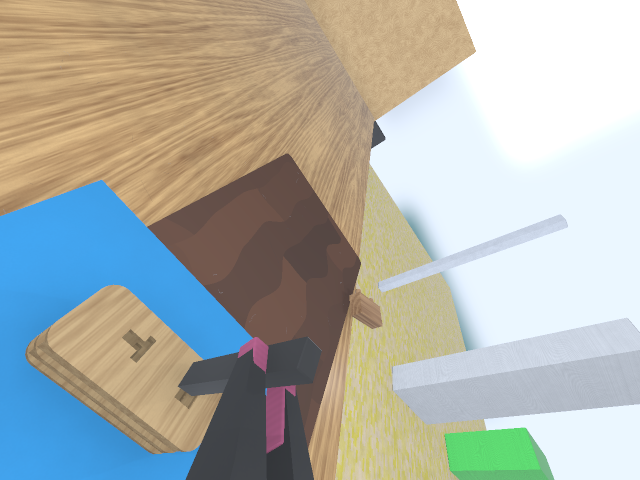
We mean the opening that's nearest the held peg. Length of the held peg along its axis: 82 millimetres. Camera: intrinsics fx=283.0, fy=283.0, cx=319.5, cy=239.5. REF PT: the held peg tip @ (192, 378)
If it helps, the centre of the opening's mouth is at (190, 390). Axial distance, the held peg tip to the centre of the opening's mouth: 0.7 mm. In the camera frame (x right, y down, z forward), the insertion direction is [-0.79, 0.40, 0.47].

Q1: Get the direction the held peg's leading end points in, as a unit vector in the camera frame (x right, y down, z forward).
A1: [-0.76, 0.35, 0.54]

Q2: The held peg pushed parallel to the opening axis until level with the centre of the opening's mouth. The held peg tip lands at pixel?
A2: (191, 379)

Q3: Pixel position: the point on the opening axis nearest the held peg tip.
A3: (191, 389)

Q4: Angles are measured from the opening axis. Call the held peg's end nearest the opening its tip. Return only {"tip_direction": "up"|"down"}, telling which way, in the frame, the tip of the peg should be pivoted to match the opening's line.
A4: {"tip_direction": "down"}

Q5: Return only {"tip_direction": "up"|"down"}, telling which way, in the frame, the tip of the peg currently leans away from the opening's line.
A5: {"tip_direction": "up"}

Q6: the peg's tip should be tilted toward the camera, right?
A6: yes

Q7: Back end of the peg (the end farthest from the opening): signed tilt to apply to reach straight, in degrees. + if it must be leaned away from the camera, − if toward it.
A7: 3°

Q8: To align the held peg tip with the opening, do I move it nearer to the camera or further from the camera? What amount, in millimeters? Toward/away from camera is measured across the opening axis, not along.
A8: nearer, 0.7 mm

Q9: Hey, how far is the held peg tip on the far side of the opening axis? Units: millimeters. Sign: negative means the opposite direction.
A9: 0.7
